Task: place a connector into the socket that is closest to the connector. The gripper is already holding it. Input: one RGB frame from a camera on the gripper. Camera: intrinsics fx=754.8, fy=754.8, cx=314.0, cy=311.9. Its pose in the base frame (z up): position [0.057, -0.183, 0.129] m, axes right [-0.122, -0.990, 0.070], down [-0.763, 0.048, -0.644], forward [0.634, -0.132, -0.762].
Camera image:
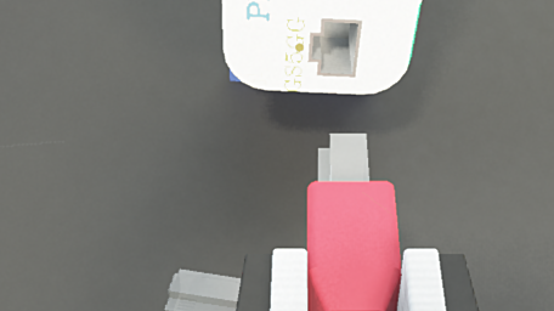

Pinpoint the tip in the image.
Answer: (347, 157)

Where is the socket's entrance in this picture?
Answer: (338, 48)

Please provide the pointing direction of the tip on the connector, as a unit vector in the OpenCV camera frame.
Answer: [0.00, -0.79, 0.62]

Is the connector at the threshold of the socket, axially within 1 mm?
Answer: no

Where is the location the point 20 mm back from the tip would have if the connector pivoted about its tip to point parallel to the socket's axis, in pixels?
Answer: (353, 231)

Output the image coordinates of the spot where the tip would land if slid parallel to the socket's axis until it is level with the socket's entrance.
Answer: (337, 54)

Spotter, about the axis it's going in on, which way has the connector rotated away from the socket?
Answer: Counterclockwise

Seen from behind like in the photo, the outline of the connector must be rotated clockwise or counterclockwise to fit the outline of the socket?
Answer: clockwise

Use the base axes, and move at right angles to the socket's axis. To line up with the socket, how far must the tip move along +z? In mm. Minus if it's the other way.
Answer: 1.4

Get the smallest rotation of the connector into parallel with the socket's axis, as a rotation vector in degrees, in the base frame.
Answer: [0, 2, 2]

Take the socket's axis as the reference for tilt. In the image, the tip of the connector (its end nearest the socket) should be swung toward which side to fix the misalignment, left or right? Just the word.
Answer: left

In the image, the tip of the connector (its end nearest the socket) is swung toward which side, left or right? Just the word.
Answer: right

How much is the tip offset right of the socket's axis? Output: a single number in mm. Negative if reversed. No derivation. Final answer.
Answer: -0.4

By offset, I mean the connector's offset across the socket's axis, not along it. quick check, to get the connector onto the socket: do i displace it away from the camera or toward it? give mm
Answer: toward the camera, 1.4 mm

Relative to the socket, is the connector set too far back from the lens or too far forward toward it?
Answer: Too far back from the lens, 1.4 mm.

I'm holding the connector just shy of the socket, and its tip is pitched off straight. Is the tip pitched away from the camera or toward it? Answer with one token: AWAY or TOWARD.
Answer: TOWARD
